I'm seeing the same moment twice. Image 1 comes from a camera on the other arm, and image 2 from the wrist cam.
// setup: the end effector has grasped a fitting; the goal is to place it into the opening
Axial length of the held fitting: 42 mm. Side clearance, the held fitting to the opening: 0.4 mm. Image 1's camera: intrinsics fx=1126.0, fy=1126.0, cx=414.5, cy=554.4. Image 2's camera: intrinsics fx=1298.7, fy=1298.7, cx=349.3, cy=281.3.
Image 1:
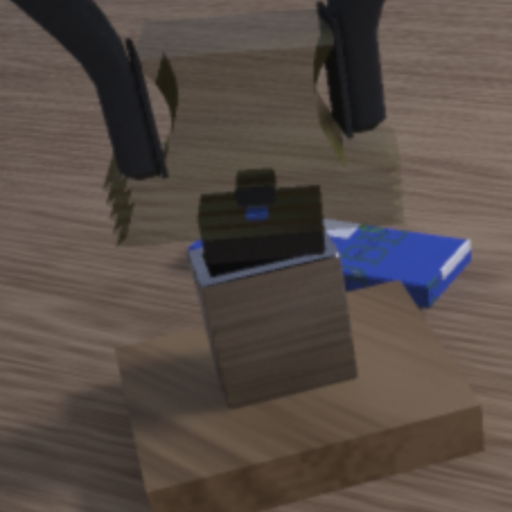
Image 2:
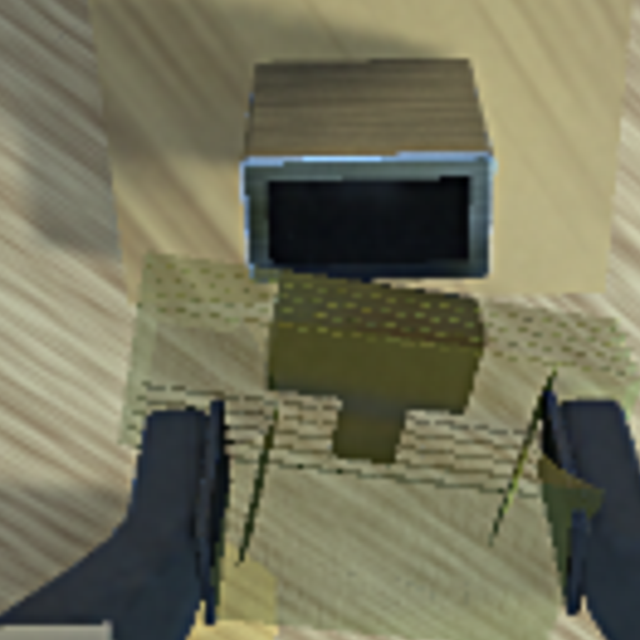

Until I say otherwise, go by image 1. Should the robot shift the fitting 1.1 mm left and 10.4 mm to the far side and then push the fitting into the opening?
Not yet. Tilt the fitting's back end 3° left, pivoting on its tip. Turn it 13° counterclockwise, as seen from its back end. Then make that move, and slide it straight in.

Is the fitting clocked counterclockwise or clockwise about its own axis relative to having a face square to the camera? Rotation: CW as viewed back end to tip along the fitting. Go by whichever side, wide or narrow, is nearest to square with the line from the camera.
Clockwise

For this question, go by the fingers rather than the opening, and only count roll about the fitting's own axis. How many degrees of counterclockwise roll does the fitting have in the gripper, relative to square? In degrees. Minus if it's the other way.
-13
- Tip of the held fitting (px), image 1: (266, 247)
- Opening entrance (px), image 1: (262, 252)
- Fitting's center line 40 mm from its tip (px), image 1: (237, 46)
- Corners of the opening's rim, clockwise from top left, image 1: (201, 253), (311, 228), (324, 251), (210, 278)
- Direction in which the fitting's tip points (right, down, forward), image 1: [0.05, 0.74, 0.67]
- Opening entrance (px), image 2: (368, 222)
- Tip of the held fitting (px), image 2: (369, 319)
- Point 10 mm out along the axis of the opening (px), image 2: (370, 262)
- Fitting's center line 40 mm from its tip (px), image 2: (398, 539)
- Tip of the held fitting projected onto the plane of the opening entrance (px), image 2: (368, 293)
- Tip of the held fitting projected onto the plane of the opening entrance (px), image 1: (271, 273)
